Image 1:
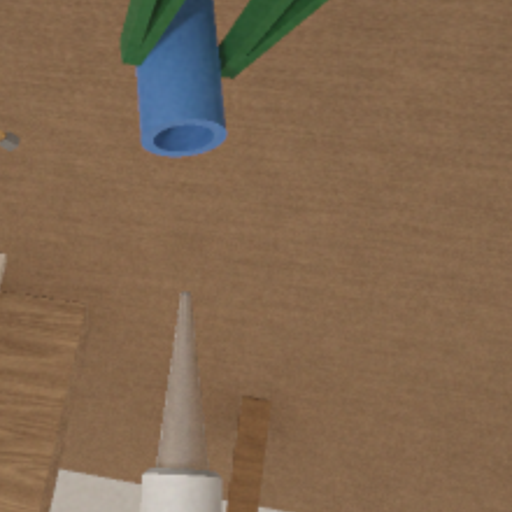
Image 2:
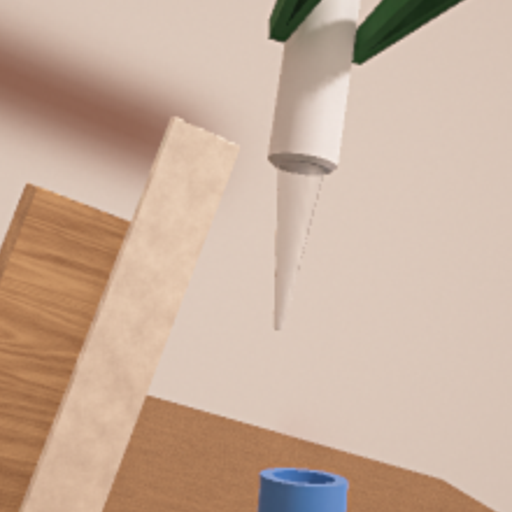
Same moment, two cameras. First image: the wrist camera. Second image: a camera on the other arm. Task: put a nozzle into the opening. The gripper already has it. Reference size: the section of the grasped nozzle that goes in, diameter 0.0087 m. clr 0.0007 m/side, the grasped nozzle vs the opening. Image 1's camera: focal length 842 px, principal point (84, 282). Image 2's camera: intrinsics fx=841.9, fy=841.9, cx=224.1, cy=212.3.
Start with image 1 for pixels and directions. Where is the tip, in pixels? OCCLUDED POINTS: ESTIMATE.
(186, 293)
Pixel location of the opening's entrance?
(183, 138)
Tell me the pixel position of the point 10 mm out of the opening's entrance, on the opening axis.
(188, 194)
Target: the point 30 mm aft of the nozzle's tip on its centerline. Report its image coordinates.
(182, 469)
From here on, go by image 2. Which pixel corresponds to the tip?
(278, 329)
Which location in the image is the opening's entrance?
(303, 476)
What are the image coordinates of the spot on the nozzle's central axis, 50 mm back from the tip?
(315, 66)
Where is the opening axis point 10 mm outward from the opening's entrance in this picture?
(307, 413)
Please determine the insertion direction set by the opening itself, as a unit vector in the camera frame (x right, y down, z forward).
[-0.07, 0.99, -0.11]
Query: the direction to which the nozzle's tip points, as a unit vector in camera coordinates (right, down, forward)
[-0.15, 0.97, -0.17]
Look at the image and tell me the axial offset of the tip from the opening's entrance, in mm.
22.9 mm
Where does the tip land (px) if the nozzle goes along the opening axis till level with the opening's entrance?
(269, 460)
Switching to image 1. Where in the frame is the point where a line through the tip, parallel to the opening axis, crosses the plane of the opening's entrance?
(176, 171)
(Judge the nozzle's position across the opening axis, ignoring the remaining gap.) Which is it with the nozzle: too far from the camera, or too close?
Too far from the camera, 13.4 mm.
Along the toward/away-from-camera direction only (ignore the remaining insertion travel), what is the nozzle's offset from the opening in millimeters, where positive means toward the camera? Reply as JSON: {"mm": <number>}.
{"mm": -13.4}
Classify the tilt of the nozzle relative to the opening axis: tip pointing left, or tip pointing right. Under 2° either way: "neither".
right
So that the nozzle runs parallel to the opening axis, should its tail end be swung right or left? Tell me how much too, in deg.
right, 6°
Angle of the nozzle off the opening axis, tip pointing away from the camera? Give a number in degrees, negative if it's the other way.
-1
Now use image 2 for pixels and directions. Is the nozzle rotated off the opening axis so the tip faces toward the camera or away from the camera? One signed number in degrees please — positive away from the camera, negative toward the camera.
-4
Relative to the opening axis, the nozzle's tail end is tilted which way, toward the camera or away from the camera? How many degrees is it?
away, 4°
